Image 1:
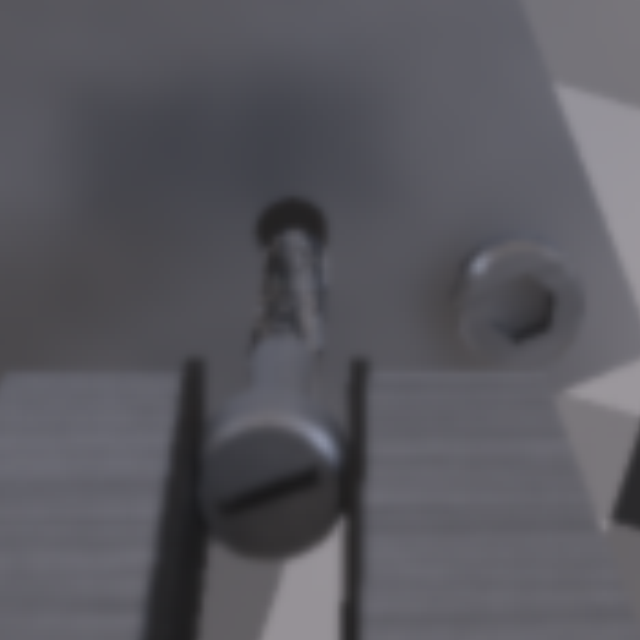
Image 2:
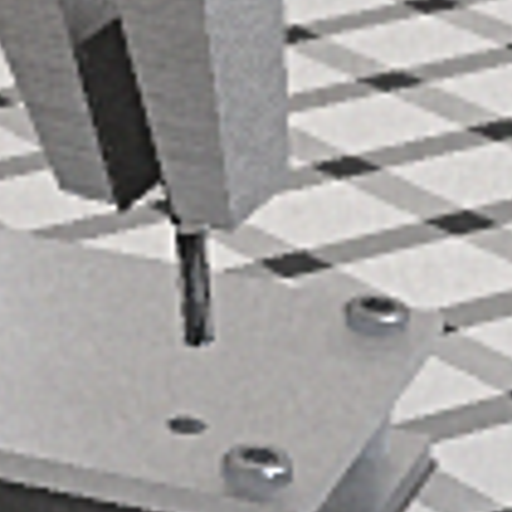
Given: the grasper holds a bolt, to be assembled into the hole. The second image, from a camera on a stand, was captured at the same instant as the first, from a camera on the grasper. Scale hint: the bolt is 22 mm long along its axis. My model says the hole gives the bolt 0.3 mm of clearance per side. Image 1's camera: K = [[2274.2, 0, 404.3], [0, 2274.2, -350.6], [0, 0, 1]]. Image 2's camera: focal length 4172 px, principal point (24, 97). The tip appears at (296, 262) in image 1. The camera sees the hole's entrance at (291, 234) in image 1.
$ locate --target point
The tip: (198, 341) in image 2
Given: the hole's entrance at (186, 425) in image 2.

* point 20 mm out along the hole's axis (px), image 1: (322, 383)
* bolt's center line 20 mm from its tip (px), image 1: (271, 471)
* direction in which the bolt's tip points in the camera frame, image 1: [0.00, -0.12, 0.99]
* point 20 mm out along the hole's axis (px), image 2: (200, 226)
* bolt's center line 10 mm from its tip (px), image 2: (191, 241)
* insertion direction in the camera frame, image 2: [-0.05, 0.94, 0.35]
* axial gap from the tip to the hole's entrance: 8.1 mm
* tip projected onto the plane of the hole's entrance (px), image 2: (192, 421)
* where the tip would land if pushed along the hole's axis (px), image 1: (286, 210)

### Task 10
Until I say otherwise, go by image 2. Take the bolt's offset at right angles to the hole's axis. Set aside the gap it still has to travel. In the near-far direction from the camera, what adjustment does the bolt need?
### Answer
Move it nearer the camera.

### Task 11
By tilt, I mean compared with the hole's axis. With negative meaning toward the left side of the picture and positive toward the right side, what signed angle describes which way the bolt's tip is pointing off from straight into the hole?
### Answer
+8°

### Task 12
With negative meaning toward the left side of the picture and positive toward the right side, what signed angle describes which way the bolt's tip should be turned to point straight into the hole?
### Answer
-8°

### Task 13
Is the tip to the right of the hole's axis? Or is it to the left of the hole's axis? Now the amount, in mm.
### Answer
right, 0.5 mm

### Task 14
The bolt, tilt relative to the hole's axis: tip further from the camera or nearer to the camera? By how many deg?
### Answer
nearer, 1 deg
